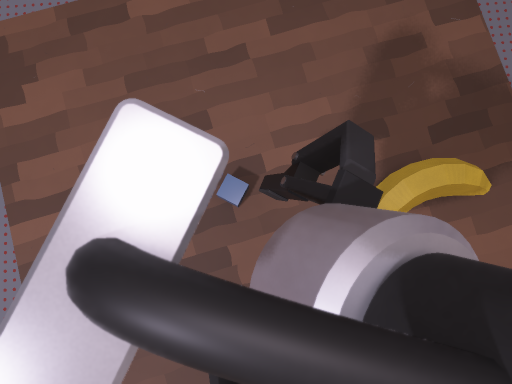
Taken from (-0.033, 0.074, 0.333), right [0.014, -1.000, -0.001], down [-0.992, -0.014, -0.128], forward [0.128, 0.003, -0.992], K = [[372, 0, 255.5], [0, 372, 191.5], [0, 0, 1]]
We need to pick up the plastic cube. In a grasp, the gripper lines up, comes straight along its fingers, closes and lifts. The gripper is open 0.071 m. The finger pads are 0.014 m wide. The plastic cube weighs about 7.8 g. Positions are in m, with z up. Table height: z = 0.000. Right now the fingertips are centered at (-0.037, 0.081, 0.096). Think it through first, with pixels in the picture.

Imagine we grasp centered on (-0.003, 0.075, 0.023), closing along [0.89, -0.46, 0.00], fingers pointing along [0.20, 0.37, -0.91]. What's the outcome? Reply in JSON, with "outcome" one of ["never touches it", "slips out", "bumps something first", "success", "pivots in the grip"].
Open fingertips: (234, 242) and (275, 167)
Their height above the table: 0.023 m
Way in: clear.
Between the pads: nothing. They close 0.015 m short of it.
Answer: {"outcome": "never touches it"}
